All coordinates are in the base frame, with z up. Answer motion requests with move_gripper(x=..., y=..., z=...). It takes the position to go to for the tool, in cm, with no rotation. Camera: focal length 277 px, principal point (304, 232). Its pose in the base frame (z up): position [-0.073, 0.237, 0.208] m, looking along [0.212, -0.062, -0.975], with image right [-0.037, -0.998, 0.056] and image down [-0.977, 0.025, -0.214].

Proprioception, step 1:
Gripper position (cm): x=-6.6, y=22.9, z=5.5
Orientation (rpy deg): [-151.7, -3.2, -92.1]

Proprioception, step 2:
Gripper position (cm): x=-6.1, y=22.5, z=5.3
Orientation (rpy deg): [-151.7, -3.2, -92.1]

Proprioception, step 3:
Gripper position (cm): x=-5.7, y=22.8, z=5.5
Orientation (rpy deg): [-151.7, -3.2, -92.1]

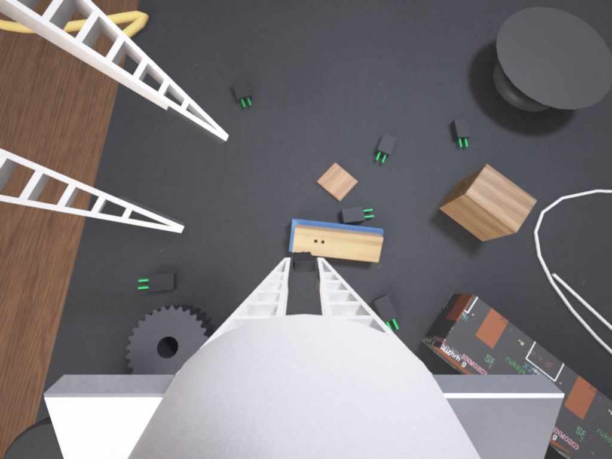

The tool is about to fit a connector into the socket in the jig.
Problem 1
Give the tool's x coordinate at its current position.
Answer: -5.7
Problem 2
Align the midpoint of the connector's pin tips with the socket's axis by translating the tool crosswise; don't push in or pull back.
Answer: move_gripper(x=-5.8, y=21.4, z=5.5)
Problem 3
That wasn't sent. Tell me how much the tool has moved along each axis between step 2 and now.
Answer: x=0.4, y=0.3, z=0.2
